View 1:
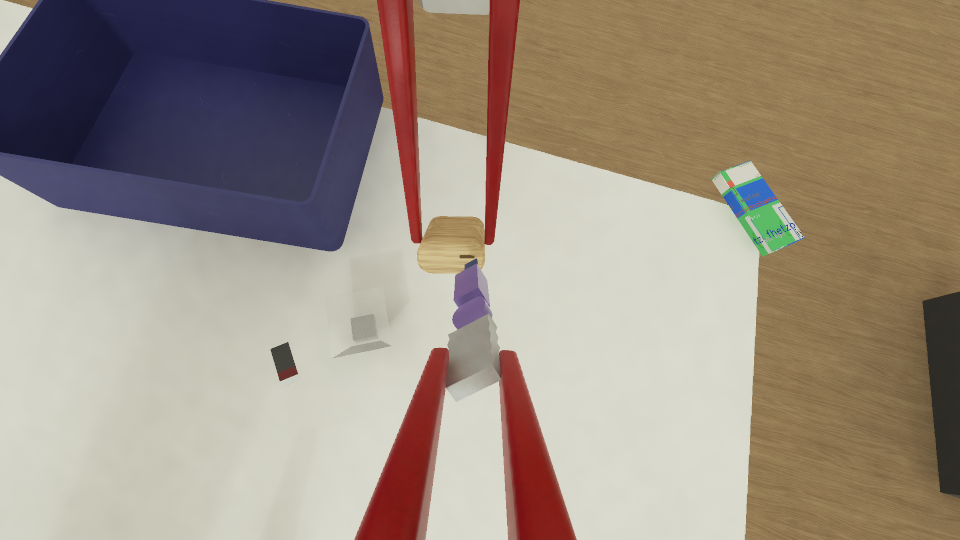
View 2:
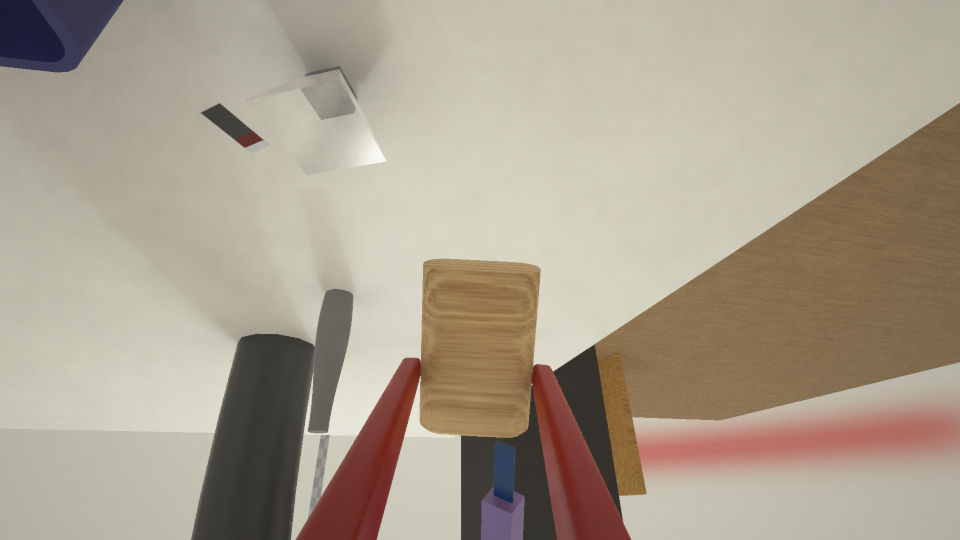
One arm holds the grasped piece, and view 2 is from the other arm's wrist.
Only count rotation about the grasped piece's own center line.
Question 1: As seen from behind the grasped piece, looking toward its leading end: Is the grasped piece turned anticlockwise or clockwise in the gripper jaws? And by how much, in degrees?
anticlockwise, 32 deg
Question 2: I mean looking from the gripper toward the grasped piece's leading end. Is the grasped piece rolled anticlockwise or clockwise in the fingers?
anticlockwise
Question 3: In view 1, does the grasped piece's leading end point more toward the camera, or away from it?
away
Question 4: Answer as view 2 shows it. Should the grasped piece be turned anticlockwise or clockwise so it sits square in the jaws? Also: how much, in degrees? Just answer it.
anticlockwise, 32 deg
